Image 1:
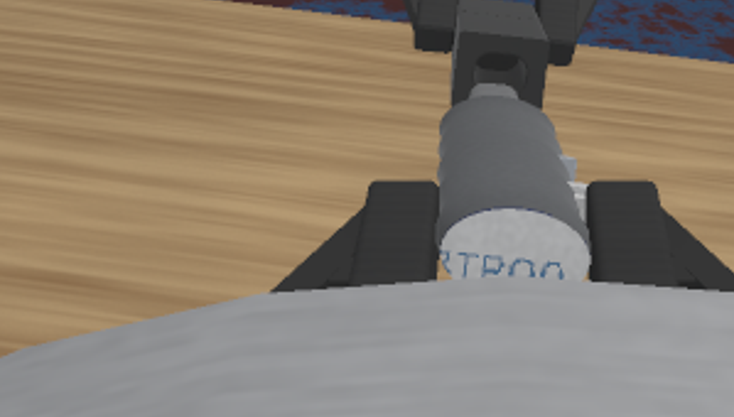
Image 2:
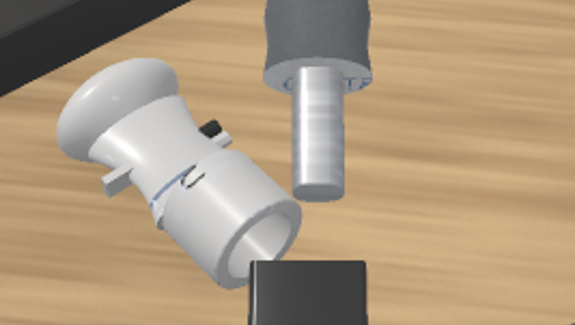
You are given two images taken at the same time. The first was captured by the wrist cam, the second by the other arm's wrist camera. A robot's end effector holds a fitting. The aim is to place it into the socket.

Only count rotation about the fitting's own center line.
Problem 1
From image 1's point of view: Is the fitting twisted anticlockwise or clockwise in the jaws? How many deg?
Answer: Clockwise, 7°
